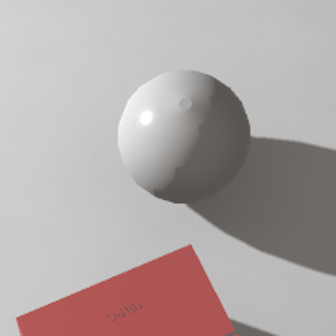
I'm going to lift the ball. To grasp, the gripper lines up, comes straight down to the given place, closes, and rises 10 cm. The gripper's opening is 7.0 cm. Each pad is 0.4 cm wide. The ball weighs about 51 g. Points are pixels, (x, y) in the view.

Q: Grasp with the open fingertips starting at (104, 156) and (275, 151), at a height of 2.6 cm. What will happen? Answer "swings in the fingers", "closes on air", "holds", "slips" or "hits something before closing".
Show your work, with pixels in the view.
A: Way in: clear.
The fingers overlap it by 2.8 cm from their tips.
Width at the pads: 5.3 cm
Once gripped, the pads press on it about 10° from head-on.
Weight: about 51 g
Center of mass: (184, 137), 0.7 cm horizontally from the middle of where it's gripped
The pads can hold that.
Answer: holds
